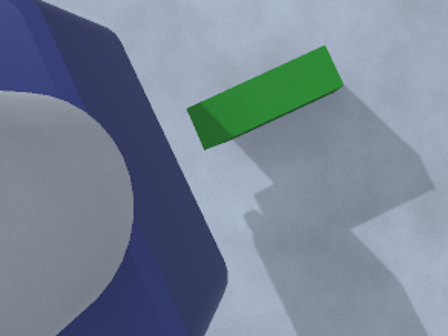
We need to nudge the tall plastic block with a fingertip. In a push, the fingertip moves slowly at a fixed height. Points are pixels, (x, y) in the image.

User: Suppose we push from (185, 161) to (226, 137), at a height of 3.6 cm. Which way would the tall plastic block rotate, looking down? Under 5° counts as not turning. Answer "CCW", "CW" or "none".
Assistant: none
